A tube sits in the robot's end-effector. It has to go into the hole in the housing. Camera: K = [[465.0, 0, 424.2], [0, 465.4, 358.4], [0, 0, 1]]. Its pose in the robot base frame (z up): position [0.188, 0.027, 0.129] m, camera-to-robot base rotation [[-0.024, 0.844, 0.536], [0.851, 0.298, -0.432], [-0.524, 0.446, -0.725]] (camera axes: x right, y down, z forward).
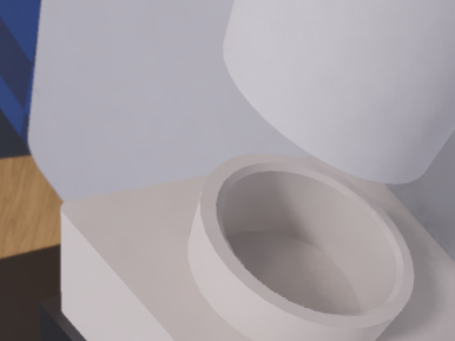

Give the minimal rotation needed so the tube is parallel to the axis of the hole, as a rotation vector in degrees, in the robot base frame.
[1, 1, 0]

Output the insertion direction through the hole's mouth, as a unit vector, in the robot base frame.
[0.80, -0.60, 0.00]

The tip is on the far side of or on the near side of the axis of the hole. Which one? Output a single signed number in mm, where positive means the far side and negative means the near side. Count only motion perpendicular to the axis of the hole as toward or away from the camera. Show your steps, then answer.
Tip at [337, 102], hole at [319, 235]
Gap along the axis ≈ 25.0 mm
Pushed straight in, it lands at [292, 201]
Its miss has a component of 15.8 px to the far side
Scale that way ≈ 2.88 px/mm
Offset = 15.8 / 2.88 = 5.5 mm
=> 5.5

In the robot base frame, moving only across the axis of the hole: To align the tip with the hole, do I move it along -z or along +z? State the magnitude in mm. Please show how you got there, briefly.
Move right ≈ 8.4 mm, along [0.52, 0.69, -0.50]
Move to the far side ≈ -5.5 mm, along [-0.30, -0.40, -0.87]
z: 8.4 × -0.5 + -5.5 × -0.87 = 0.6 mm
=> 0.6 mm +z

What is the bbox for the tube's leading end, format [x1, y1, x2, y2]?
[223, 22, 428, 183]

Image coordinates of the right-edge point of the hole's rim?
[398, 279]

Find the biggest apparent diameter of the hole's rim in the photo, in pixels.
194

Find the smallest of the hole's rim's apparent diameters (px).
119

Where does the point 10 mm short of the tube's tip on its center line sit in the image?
[362, 50]

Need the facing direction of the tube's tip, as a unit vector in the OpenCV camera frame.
[-0.54, 0.50, 0.67]
